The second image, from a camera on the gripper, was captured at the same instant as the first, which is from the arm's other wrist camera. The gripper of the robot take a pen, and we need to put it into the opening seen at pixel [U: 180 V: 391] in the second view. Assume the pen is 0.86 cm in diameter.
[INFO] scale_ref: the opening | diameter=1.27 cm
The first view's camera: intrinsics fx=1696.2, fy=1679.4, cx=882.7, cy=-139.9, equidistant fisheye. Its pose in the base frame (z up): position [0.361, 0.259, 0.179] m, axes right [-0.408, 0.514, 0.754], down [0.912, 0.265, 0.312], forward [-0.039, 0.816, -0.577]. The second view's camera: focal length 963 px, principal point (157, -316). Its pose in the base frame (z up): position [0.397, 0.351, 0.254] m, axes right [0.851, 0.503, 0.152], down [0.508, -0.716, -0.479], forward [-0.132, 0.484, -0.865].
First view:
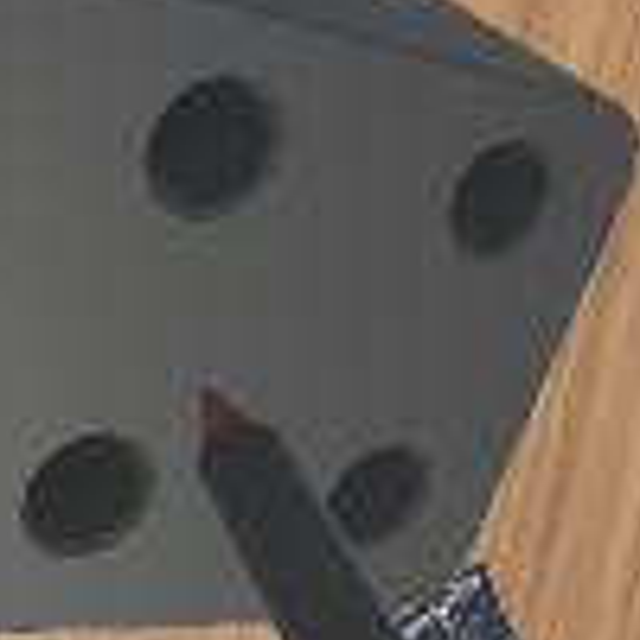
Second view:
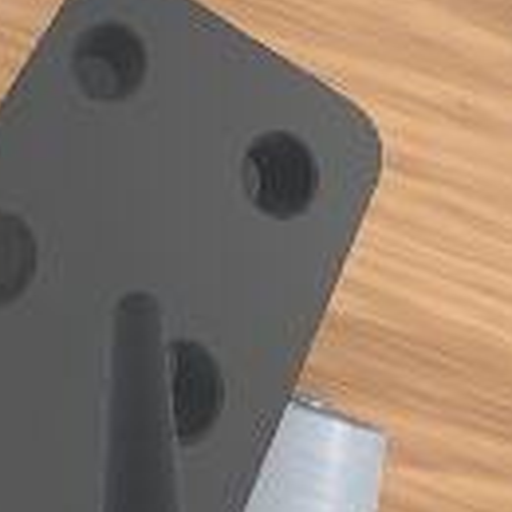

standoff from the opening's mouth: 1 mm
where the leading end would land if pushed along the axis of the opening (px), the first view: (199, 382)
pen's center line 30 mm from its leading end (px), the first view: (309, 582)
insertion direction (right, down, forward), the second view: [-0.15, 0.48, 0.86]
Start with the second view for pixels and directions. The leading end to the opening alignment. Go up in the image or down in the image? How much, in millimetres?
down, 13 mm
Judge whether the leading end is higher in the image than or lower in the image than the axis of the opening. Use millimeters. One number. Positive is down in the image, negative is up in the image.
-13
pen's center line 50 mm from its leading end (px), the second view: (139, 448)
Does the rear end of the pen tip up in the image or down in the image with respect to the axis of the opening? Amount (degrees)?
down, 14°
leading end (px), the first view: (205, 389)
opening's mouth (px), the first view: (89, 496)
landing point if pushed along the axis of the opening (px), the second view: (136, 294)
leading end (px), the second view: (137, 294)
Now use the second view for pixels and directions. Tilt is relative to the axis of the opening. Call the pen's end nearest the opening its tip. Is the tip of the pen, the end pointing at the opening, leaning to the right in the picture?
Yes
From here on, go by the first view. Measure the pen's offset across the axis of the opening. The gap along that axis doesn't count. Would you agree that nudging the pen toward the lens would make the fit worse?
Yes
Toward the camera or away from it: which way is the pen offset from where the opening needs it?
Toward
